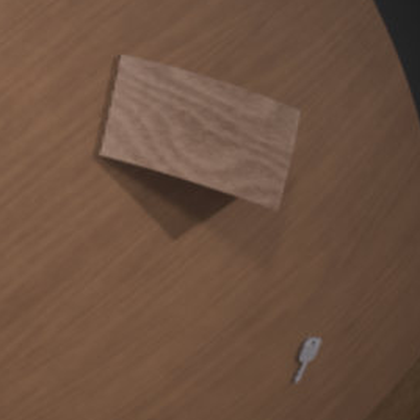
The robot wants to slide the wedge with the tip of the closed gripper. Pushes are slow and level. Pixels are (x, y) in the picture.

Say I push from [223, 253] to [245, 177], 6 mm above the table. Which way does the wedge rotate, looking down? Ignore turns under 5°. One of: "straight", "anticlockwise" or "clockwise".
anticlockwise
